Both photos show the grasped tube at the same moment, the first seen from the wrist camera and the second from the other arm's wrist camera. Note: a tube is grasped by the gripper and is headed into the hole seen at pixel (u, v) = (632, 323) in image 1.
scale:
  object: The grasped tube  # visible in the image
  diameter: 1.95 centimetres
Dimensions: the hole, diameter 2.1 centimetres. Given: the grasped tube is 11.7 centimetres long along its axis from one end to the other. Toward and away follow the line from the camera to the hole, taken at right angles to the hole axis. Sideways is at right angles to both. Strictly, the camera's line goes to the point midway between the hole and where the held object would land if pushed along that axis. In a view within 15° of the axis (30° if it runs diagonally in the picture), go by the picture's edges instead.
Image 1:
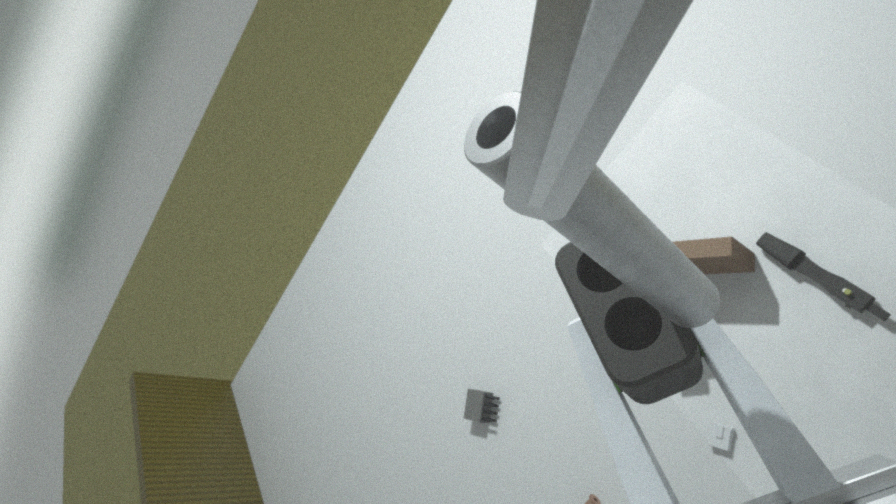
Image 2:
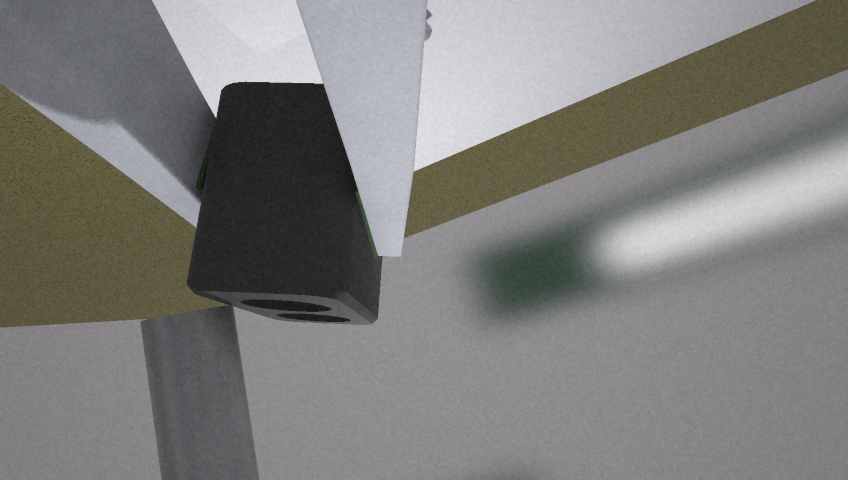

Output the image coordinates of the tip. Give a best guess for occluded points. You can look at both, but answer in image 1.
(691, 302)
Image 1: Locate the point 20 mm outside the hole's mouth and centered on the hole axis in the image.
(623, 308)
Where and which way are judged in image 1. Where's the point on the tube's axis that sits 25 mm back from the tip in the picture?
(663, 277)
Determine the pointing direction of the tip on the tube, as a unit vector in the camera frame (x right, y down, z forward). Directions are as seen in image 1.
[0.66, 0.39, 0.64]
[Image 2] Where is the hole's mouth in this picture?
(286, 306)
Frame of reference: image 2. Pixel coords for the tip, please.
(188, 312)
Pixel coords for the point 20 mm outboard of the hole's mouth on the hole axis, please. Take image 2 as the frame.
(276, 394)
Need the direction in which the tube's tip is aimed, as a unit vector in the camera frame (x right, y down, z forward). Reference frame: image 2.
[-0.19, -0.98, 0.09]
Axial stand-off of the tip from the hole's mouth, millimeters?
3.0 mm
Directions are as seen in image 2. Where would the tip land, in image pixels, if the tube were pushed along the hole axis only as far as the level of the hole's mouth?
(190, 300)
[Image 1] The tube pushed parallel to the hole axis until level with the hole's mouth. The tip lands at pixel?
(692, 304)
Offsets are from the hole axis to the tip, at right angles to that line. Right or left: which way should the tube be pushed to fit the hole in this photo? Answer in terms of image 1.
It should be pushed to the left.
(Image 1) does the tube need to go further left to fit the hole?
yes
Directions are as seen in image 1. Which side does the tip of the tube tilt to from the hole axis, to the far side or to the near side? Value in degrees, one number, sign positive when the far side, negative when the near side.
-9
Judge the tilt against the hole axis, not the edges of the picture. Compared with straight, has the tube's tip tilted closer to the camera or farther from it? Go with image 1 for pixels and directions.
Closer to the camera.
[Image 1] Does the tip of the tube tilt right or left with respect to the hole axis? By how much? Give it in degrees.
14° right
